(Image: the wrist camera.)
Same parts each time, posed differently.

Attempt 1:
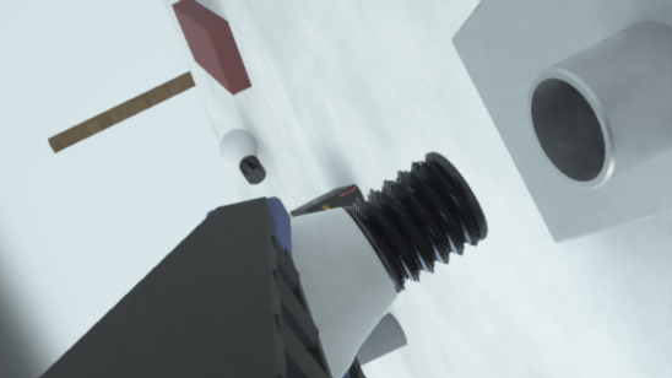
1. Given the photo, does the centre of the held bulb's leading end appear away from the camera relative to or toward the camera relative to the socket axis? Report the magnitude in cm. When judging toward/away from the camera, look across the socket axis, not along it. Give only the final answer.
Toward, 0.26 cm
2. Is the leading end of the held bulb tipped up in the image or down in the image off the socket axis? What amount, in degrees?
Up, 5 degrees
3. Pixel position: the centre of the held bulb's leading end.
[459, 194]
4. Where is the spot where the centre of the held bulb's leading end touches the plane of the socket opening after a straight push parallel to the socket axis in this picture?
[578, 132]

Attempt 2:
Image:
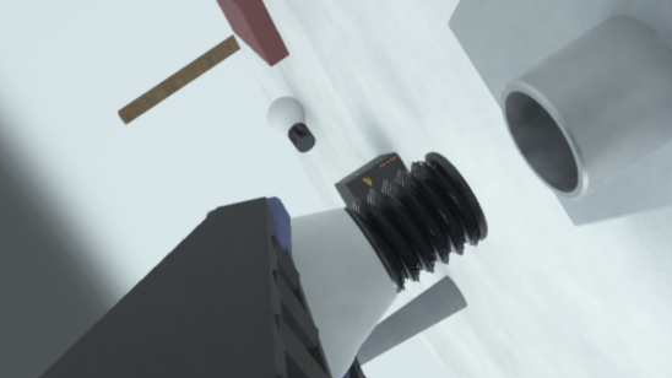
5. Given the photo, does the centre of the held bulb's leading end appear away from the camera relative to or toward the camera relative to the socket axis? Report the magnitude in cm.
0.00 cm
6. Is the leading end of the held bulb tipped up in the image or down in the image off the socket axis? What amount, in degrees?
0 degrees
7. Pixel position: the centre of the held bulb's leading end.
[459, 194]
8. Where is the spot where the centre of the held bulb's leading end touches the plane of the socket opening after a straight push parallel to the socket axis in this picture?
[540, 142]

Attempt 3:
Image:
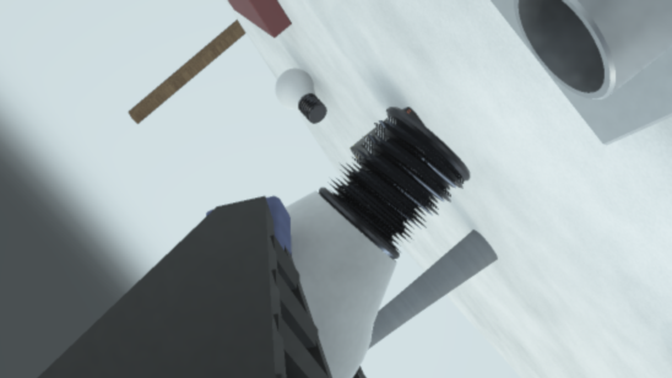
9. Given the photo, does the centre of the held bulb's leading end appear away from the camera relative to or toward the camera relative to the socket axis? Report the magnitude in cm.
Toward, 0.04 cm
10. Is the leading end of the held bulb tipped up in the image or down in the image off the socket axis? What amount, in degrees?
Up, 11 degrees
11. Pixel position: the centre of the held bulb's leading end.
[431, 140]
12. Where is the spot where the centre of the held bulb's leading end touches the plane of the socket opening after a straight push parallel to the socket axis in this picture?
[559, 39]

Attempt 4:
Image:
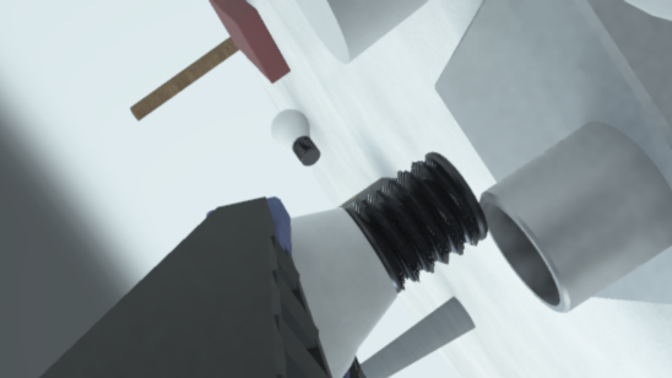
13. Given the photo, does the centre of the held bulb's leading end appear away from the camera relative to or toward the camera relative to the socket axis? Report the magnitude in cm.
Away, 0.53 cm
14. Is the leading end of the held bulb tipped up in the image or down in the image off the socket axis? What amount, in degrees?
Down, 1 degree
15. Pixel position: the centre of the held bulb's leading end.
[459, 194]
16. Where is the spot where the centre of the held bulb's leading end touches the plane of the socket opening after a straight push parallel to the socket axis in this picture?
[464, 190]

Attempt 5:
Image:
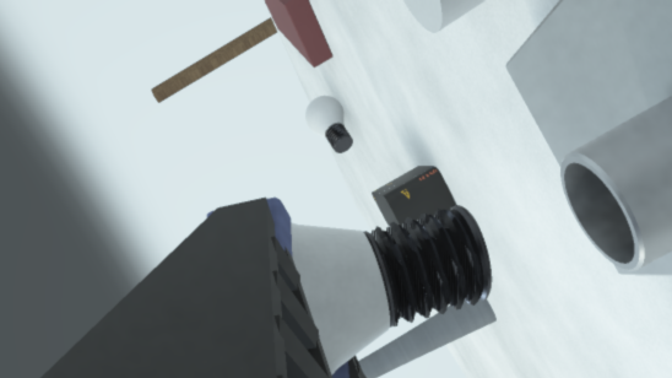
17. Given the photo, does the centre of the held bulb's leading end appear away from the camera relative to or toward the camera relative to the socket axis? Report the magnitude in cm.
Away, 0.05 cm
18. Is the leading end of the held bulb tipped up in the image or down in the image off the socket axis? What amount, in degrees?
Down, 13 degrees
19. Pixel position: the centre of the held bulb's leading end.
[472, 252]
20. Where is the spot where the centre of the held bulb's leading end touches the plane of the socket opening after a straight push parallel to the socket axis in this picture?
[583, 191]

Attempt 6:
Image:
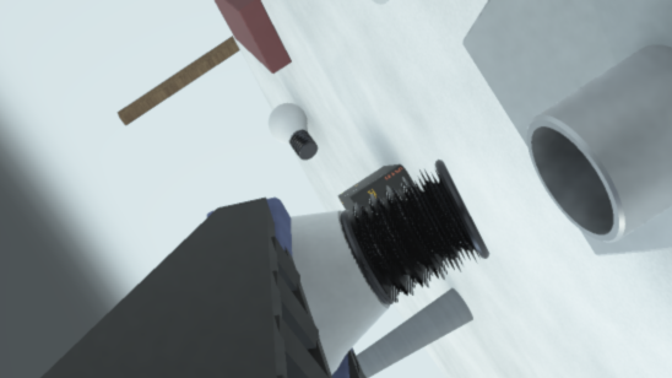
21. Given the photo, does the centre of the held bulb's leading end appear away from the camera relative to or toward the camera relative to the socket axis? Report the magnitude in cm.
Away, 0.03 cm
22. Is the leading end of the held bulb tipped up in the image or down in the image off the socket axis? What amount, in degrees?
Down, 6 degrees
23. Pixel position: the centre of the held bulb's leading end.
[466, 207]
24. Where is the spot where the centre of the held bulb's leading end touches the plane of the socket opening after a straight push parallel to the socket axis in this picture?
[550, 153]
